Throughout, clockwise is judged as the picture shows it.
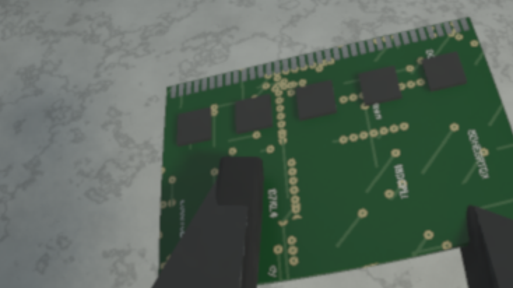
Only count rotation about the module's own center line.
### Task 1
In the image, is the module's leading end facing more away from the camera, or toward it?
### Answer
Away

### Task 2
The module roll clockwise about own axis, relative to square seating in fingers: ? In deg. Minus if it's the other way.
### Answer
-13

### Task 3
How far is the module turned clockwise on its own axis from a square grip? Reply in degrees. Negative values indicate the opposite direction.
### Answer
-13
